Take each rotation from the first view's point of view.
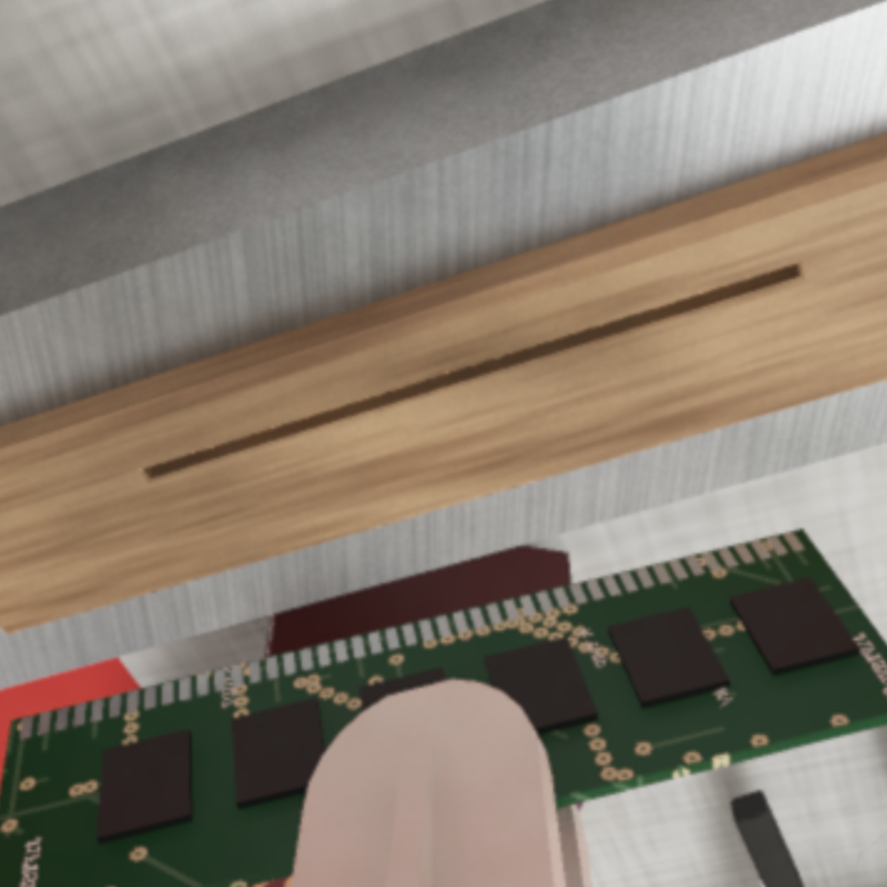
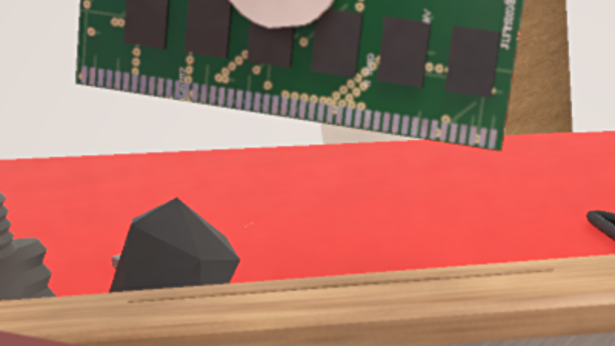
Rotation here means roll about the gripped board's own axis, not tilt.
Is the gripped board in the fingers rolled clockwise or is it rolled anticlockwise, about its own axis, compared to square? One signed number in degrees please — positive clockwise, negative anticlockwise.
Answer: 13
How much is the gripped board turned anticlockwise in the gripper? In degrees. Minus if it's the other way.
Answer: -13
